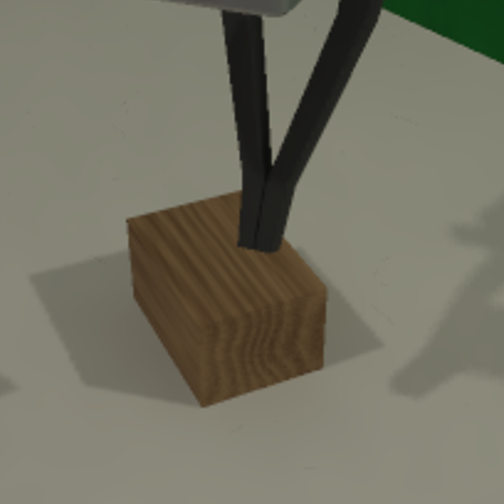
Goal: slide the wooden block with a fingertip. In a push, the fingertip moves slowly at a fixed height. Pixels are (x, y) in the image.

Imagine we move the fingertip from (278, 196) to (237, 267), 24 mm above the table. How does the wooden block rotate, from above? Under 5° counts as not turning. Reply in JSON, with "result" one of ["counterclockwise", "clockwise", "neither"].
{"result": "counterclockwise"}
